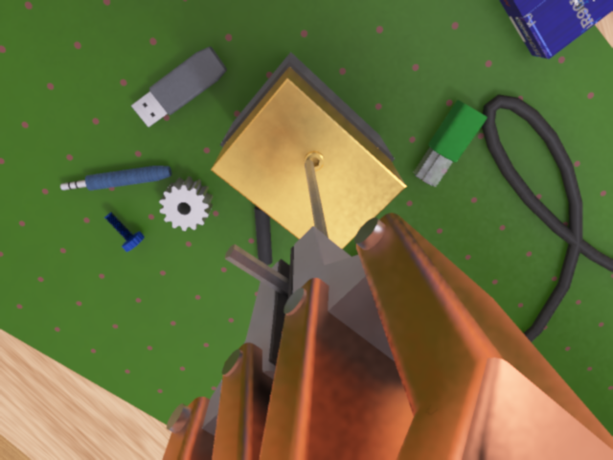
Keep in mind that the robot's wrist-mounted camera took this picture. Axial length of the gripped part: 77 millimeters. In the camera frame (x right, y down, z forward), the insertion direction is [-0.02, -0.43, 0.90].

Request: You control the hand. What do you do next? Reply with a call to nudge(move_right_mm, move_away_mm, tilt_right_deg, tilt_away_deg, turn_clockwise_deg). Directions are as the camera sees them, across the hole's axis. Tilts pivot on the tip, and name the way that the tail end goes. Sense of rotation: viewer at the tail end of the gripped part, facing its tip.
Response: nudge(1.9, 0.5, -3, -7, 0)

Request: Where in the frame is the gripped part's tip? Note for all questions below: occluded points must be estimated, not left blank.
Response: (308, 163)

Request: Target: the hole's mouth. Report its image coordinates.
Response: (314, 162)

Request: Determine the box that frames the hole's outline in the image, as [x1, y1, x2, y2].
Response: [308, 156, 319, 167]

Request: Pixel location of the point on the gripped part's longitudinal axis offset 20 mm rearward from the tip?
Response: (313, 191)

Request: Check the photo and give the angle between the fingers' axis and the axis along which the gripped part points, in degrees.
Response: 8.5

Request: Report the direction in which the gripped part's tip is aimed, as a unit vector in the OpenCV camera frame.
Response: [-0.08, -0.54, 0.84]

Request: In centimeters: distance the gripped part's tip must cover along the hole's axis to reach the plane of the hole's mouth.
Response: 0.23 cm

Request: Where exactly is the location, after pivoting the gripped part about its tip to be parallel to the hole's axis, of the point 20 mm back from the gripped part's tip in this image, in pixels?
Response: (309, 183)

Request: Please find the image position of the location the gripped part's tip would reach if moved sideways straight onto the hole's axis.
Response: (314, 164)

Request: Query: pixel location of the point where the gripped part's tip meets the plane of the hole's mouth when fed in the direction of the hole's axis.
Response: (308, 161)

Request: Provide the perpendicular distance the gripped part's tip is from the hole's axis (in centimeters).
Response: 0.20
